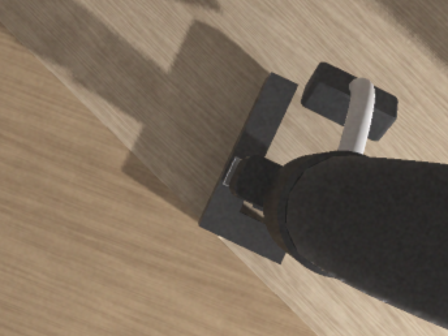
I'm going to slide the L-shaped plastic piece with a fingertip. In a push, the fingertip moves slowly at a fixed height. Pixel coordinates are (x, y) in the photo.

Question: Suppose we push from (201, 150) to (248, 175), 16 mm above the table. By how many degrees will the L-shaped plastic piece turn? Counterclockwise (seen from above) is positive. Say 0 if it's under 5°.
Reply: 0
